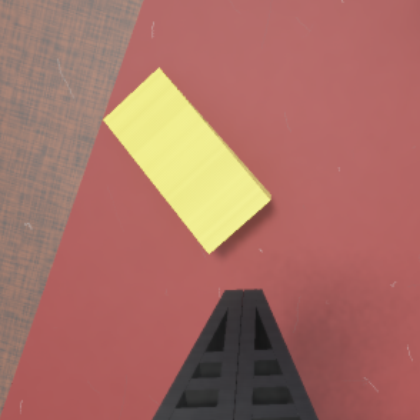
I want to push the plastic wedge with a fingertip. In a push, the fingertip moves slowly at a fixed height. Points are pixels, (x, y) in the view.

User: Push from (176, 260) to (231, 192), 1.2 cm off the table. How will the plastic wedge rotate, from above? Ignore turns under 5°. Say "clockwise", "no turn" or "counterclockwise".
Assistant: counterclockwise
